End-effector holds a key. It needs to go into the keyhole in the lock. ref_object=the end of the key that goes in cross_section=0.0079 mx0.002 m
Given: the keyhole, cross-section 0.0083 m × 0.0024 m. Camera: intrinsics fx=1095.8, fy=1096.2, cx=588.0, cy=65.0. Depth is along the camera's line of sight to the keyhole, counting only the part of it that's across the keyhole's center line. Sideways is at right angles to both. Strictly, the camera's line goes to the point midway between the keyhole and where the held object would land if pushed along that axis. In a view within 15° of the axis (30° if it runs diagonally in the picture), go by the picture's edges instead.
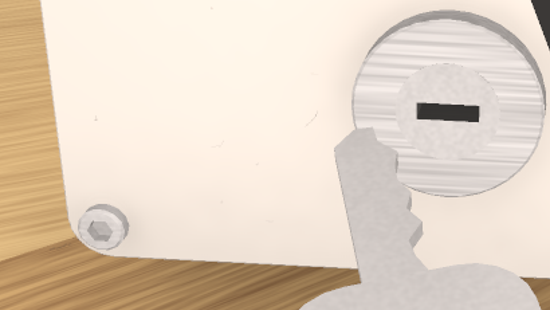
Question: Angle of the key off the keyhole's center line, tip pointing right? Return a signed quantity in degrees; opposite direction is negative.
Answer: -22
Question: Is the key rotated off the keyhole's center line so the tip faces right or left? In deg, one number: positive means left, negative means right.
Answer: +22
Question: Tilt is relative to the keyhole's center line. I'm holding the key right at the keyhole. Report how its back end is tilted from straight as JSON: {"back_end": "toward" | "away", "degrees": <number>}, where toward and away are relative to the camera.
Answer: {"back_end": "away", "degrees": 6}
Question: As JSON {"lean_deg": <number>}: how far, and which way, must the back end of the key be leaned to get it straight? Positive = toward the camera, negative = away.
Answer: {"lean_deg": 6}
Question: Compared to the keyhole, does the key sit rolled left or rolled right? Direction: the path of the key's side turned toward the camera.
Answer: Left
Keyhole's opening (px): (447, 112)
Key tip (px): (363, 134)
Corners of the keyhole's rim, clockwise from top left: (416, 102), (479, 105), (479, 122), (416, 119)
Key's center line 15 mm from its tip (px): (383, 212)
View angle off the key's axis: 38°
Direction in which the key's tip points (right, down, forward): [-0.31, -0.54, 0.78]
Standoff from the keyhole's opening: 9 mm
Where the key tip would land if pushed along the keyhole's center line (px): (376, 107)
